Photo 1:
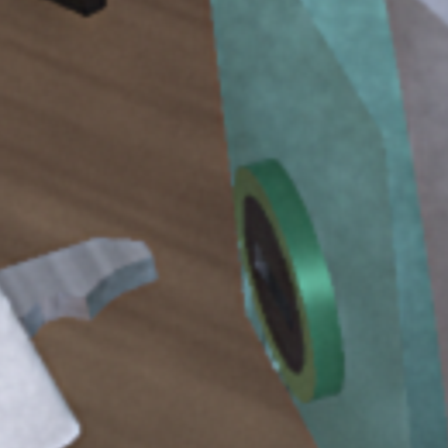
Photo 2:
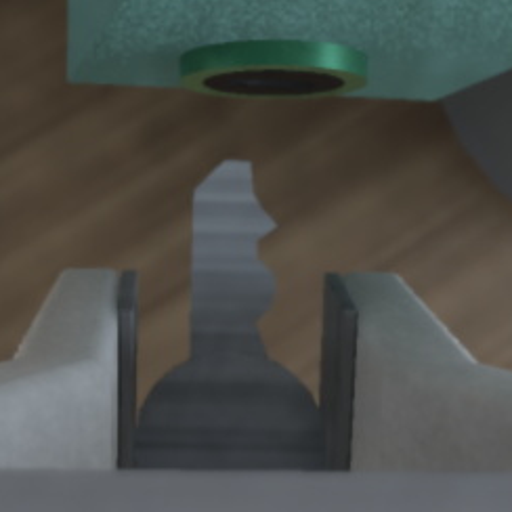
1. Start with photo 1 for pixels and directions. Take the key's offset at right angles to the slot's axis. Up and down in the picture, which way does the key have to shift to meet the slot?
Down

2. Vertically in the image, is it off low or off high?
High

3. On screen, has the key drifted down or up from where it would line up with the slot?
Up

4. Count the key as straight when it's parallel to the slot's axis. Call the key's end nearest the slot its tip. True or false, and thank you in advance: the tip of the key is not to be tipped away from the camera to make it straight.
False

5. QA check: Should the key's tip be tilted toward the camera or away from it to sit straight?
The tip should be tilted 2° away from the camera.

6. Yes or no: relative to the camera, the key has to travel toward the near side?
Yes

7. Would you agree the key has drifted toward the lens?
No

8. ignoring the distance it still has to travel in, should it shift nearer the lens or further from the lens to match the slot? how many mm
nearer the lens, 1.9 mm

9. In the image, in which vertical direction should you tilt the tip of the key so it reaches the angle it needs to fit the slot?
Down
